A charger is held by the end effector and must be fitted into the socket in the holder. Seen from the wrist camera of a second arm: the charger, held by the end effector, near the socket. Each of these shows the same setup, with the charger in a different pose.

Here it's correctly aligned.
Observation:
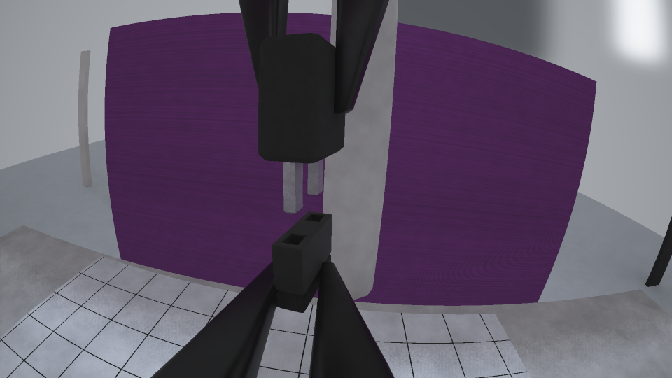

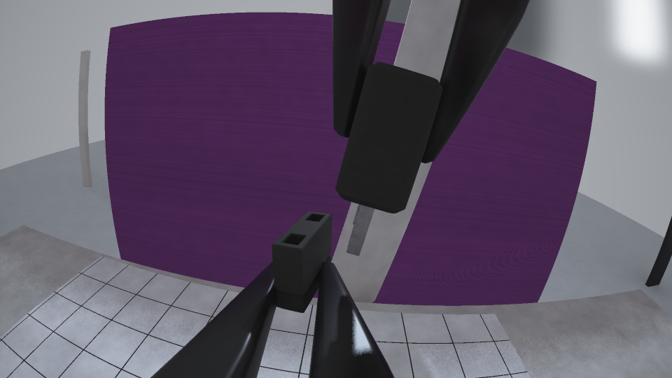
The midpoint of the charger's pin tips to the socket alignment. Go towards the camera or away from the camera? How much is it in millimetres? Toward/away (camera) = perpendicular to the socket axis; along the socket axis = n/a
8 mm away
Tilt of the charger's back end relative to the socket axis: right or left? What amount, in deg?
13 degrees right
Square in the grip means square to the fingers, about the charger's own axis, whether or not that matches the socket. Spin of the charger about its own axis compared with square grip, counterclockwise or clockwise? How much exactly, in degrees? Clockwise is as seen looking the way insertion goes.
14 degrees counterclockwise
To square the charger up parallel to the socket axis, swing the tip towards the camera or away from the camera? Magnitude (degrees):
3 degrees towards
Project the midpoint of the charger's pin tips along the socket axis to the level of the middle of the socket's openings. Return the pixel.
(355, 237)

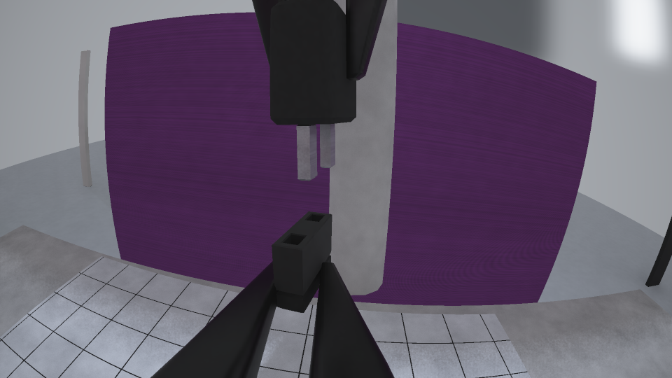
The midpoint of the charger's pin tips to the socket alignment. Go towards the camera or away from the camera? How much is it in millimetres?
2 mm away
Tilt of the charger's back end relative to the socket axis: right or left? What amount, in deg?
2 degrees left
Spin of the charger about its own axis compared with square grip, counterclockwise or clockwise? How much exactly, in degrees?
0 degrees
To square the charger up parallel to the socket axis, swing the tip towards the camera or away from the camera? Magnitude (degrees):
1 degree away
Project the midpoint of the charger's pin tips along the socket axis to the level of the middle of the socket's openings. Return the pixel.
(318, 229)

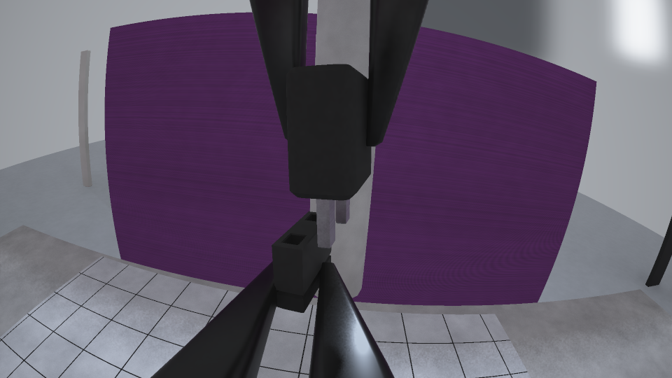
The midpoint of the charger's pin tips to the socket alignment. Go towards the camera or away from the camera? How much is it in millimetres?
5 mm away
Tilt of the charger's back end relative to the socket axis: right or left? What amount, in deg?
2 degrees left
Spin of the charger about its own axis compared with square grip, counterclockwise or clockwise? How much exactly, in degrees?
6 degrees clockwise
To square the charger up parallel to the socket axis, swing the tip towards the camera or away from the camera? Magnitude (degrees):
1 degree away
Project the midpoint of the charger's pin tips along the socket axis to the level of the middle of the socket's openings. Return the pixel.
(335, 232)

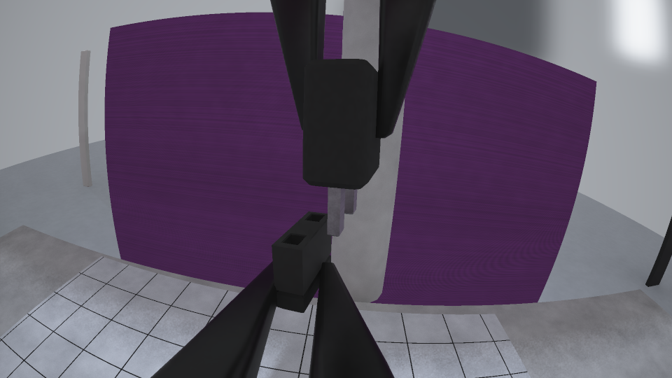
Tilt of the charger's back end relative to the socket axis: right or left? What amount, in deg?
0 degrees
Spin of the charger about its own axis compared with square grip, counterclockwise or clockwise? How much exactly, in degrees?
0 degrees
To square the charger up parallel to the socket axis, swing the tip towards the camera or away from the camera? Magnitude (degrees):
0 degrees
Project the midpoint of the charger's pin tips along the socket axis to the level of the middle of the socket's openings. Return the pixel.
(343, 228)

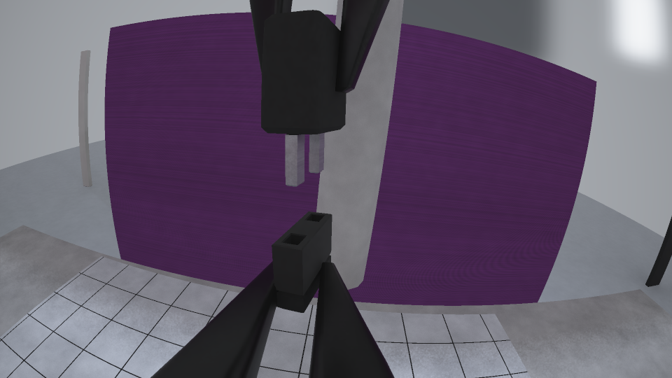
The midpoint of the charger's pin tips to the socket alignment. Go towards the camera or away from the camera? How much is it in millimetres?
3 mm towards
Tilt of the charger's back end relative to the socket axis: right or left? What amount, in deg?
0 degrees
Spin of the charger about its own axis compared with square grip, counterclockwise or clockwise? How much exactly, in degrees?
0 degrees
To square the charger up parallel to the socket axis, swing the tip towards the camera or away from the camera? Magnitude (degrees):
0 degrees
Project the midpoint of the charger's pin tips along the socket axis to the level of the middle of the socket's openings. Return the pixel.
(306, 224)

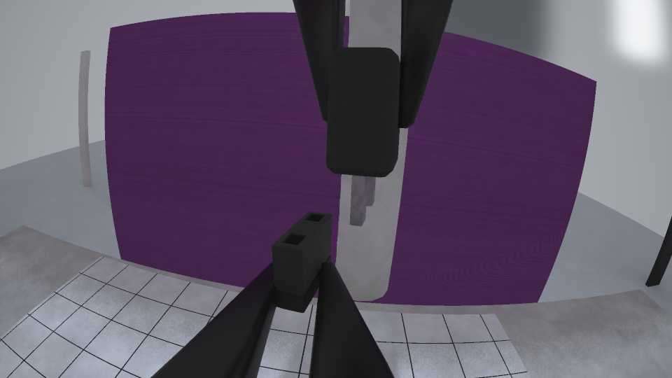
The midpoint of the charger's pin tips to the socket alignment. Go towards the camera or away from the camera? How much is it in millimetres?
0 mm
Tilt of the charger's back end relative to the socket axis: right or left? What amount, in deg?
0 degrees
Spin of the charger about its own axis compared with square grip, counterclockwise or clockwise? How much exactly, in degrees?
0 degrees
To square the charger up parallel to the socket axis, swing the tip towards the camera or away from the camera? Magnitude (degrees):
1 degree away
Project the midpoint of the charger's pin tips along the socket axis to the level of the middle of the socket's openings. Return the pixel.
(362, 229)

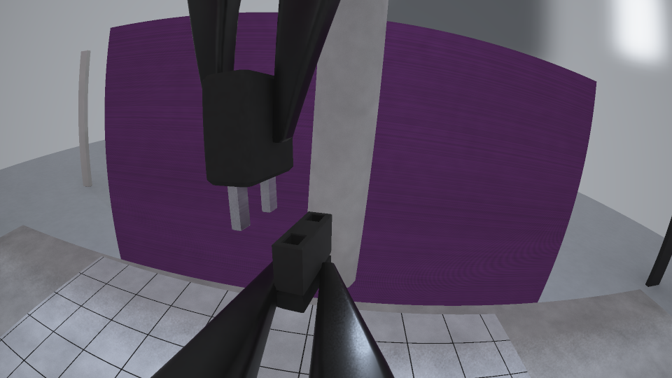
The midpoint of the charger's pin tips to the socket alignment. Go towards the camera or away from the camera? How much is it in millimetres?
10 mm towards
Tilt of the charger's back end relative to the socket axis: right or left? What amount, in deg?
2 degrees left
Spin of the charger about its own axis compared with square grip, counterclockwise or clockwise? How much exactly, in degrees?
0 degrees
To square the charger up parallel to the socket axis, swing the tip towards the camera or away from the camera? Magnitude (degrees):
1 degree away
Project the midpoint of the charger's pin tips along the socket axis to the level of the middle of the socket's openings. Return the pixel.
(256, 219)
